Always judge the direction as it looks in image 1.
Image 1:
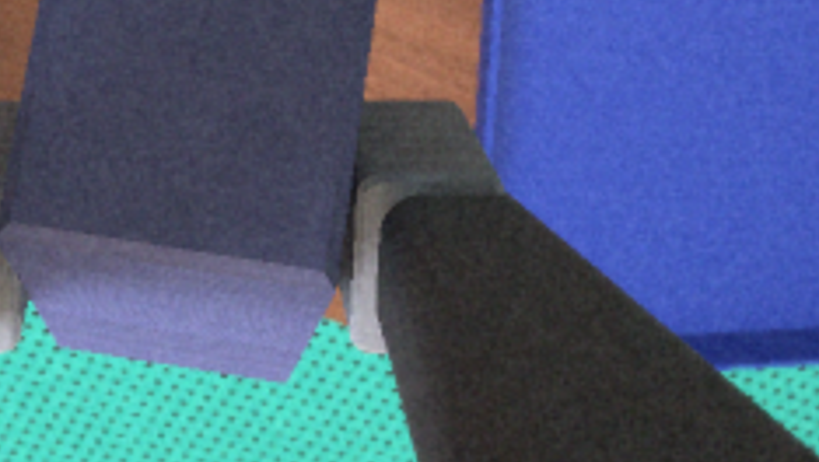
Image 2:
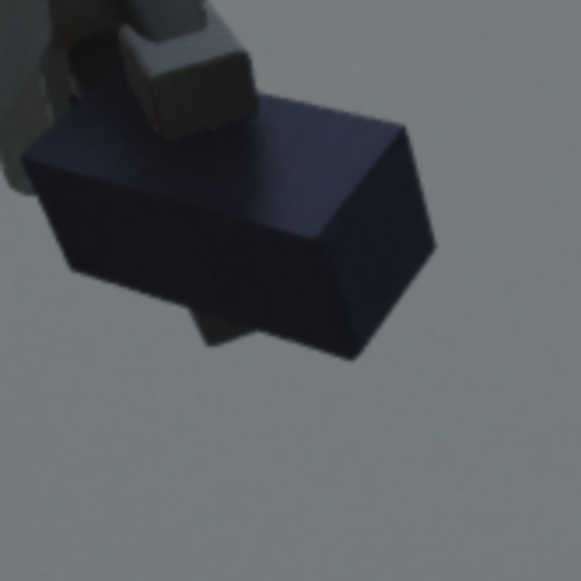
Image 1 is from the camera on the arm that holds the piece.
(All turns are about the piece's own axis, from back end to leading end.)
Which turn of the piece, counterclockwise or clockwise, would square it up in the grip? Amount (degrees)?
counterclockwise, 9 deg
